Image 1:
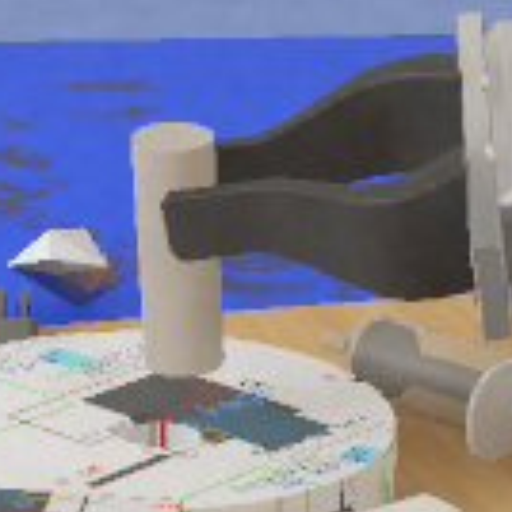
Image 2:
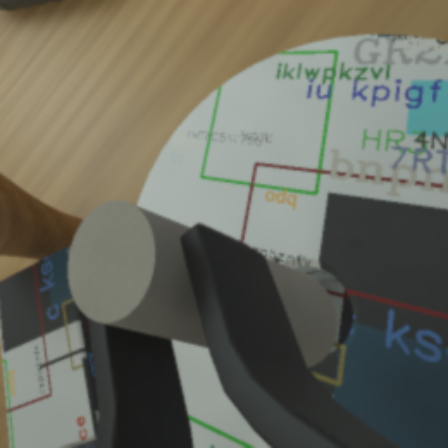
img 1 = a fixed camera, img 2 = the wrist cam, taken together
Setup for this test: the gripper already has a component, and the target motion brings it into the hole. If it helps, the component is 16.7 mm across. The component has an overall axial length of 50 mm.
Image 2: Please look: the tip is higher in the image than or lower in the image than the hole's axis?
lower
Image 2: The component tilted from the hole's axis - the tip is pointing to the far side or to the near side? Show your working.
If it were straight, the component would be seen about 24° from end-on
It's seen about 29° from end-on
Its back end leans 29 - 24 = 5° to the far side, so its tip points to the near side
=> near side
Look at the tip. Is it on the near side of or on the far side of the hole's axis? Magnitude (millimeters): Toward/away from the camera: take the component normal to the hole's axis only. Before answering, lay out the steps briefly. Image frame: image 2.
Image 2: tip at (292, 317), hole at (306, 308)
Image 1: tip at (184, 360), hole at (161, 430)
Let g be the gap along the axis, d the offset away from image 2's camera, and s the offset downward in image 2
s ≈ 2.6 mm
In image 2 it looks 2.0 mm out along the axis: 0.39 g + 0.92 d - 0.02 s = 2.0
In image 1 it looks 14.7 mm out along the axis: 0.93 g - 0.25 d - 0.25 s = 14.7
Solving: g = 15.4 mm, d = -4.3 mm
=> 4.3 mm to the near side
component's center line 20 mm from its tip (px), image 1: (180, 272)
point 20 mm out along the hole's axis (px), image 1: (161, 340)
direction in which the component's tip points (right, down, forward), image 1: [-0.03, 0.85, 0.52]
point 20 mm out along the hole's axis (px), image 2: (261, 290)
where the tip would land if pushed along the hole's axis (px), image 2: (325, 329)
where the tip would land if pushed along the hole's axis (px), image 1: (184, 428)
